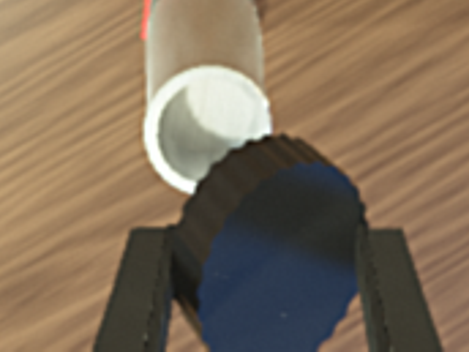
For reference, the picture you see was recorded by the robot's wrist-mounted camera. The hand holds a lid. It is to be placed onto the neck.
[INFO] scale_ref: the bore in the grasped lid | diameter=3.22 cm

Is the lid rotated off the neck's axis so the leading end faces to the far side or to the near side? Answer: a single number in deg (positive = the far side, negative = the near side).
-3
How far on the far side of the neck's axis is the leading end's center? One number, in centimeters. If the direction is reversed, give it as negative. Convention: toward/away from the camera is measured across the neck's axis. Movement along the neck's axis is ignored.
-0.2
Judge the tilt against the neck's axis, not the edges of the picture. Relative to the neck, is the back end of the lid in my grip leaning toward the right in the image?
Yes
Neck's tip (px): [208, 131]
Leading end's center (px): [255, 232]
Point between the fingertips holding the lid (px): [266, 248]
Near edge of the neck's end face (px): [202, 70]
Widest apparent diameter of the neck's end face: 125 px
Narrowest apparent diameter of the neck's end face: 119 px
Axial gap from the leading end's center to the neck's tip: 4.2 cm
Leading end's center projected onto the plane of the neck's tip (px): [241, 120]
